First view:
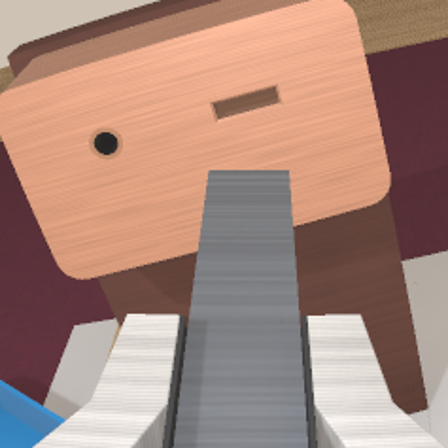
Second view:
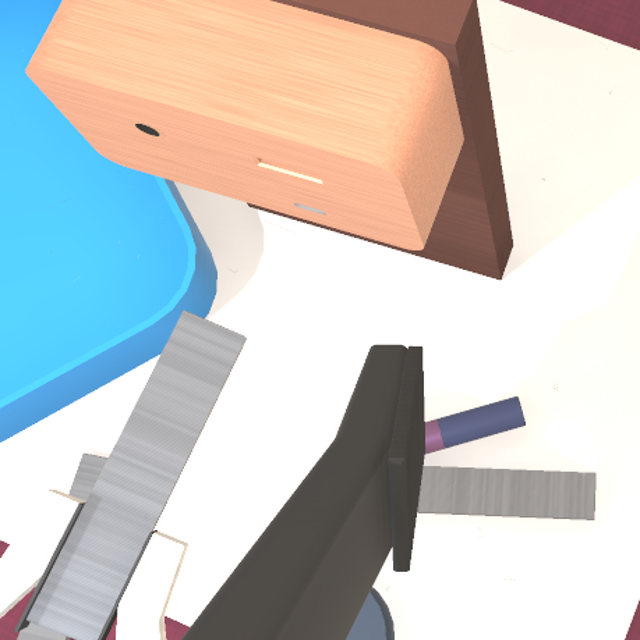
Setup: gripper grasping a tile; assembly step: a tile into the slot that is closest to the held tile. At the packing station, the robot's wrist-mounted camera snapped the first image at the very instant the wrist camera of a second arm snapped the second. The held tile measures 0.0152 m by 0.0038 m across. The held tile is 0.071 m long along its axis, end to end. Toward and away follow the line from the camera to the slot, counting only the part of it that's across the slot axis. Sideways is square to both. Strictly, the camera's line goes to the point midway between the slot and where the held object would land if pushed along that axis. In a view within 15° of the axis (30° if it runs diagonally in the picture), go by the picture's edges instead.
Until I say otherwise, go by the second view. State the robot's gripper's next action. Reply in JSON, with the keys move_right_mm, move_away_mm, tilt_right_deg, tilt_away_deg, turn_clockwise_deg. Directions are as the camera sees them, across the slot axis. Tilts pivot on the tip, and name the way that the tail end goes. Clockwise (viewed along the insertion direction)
{"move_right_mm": 1.1, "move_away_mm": -1.4, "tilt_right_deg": 3, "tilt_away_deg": -5, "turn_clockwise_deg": -15}
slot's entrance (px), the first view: (246, 104)
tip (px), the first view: (249, 177)
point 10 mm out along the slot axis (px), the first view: (248, 117)
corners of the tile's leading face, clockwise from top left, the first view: (208, 169), (289, 169), (288, 186), (209, 186)
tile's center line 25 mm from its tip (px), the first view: (246, 253)
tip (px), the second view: (215, 324)
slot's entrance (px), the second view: (287, 170)
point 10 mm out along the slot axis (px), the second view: (271, 207)
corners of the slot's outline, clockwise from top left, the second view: (254, 157), (316, 175), (320, 182), (259, 164)
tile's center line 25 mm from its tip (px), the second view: (164, 426)
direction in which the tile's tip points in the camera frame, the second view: [0.37, -0.88, 0.28]
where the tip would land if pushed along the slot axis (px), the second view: (282, 169)
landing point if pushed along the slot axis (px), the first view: (241, 109)
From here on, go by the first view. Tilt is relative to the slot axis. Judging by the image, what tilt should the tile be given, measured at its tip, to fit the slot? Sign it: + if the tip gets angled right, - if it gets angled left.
-4°
